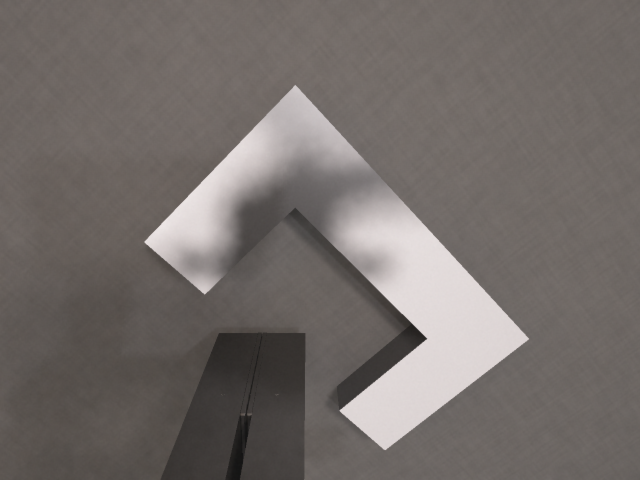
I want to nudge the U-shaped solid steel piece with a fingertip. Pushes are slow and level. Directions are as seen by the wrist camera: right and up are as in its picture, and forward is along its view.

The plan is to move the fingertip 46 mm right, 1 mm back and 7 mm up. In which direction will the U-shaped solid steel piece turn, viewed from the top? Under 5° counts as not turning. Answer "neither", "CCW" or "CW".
CCW

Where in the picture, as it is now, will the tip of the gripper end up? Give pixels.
[439, 342]

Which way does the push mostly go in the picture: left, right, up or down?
right
